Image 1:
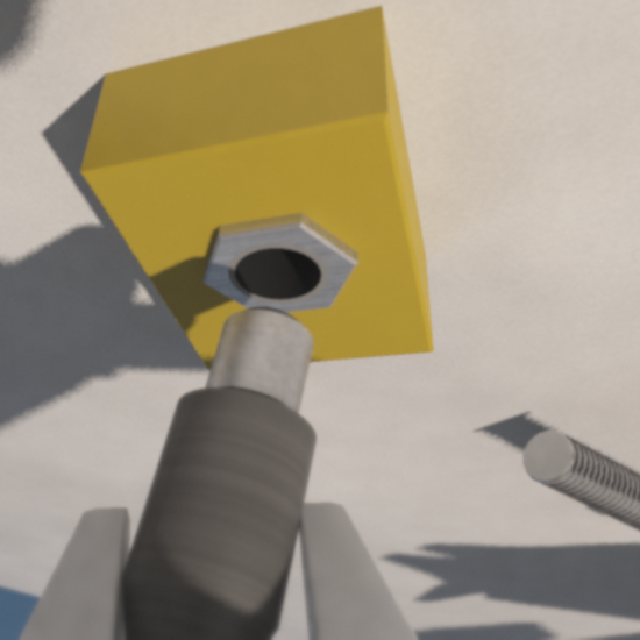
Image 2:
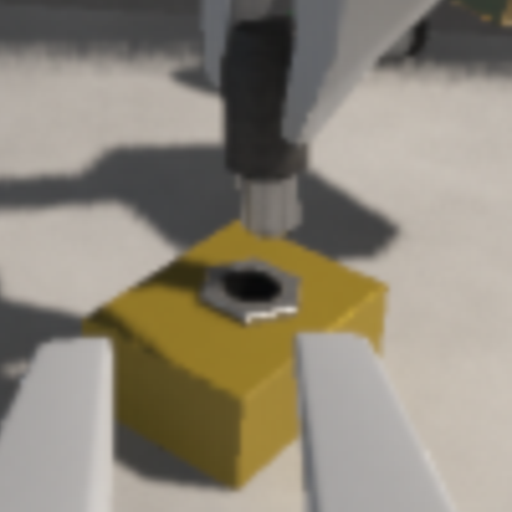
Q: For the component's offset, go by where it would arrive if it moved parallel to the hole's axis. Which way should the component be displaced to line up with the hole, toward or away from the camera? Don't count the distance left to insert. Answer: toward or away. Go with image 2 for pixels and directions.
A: toward
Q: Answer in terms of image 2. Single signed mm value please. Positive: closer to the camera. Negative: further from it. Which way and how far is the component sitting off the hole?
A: -3.1
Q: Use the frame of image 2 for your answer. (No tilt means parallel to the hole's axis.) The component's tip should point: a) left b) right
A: a
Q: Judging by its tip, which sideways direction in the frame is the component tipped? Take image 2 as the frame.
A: Right
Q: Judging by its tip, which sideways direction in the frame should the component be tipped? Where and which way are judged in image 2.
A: Left
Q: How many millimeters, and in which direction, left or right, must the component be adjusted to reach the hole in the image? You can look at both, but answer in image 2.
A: 2.9 mm, left
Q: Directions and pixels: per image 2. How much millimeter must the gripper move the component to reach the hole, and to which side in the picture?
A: 2.9 mm to the left
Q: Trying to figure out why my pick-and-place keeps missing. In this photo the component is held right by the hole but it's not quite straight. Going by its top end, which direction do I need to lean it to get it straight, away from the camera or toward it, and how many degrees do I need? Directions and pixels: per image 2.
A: Toward the camera, 7°
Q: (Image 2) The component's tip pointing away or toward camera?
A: toward
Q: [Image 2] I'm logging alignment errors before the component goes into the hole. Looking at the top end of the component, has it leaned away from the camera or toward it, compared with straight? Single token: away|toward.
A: away
